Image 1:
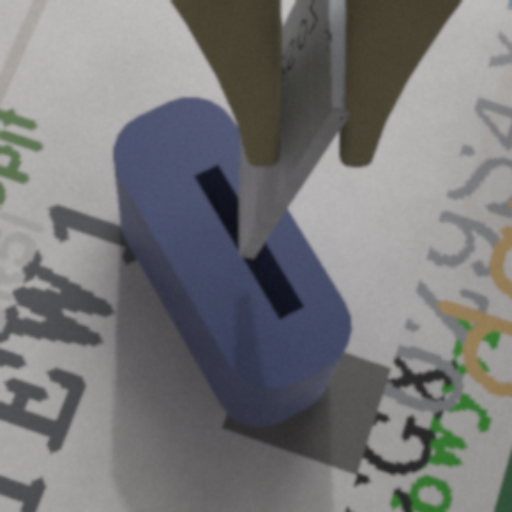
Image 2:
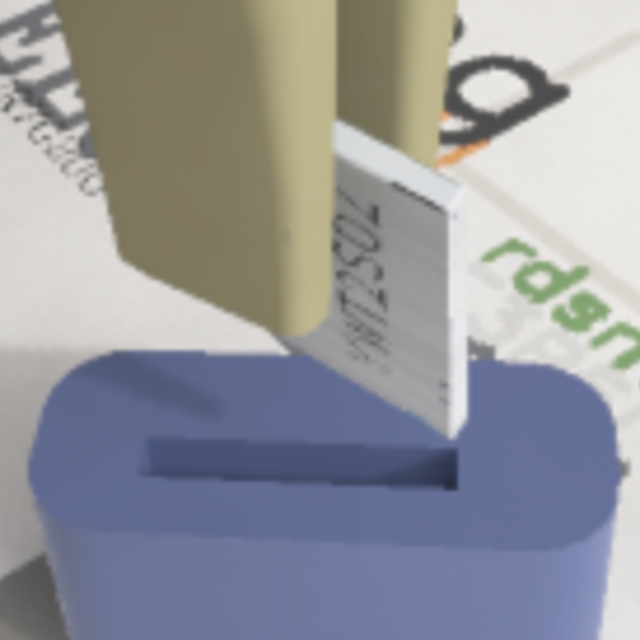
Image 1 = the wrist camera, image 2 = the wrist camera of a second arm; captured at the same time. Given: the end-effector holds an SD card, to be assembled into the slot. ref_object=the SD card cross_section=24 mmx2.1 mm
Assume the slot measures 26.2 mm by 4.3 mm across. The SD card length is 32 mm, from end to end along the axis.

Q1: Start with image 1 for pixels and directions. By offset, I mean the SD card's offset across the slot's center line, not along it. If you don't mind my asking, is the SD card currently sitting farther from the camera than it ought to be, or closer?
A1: farther

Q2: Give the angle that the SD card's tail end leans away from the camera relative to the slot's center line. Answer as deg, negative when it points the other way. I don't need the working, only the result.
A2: 10

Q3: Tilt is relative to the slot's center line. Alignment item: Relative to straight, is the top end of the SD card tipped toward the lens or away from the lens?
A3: The top end is tipped 10° away from the lens.

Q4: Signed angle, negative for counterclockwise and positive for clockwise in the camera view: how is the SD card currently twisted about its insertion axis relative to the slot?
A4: 31°

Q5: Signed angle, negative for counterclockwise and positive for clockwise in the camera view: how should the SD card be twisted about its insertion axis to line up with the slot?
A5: -31°

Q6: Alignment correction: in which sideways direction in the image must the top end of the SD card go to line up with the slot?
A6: Left

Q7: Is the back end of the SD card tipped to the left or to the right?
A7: right
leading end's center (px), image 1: (246, 182)
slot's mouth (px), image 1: (248, 240)
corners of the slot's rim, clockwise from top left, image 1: (193, 176), (218, 164), (304, 306), (279, 319)
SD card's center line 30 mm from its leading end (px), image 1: (332, 34)
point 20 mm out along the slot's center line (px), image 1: (259, 178)
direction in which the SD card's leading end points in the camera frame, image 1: [-0.30, 0.35, 0.89]
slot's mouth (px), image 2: (297, 462)
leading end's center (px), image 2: (324, 349)
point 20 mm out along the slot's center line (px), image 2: (283, 289)
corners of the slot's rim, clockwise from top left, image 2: (145, 436), (458, 448), (458, 489), (136, 476)
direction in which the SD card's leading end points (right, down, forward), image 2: [0.12, 0.51, 0.85]
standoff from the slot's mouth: 14 mm
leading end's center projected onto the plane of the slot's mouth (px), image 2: (331, 465)
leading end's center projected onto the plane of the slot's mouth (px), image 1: (240, 224)

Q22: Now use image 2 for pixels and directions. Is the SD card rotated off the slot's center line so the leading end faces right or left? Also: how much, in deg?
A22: right, 3 deg
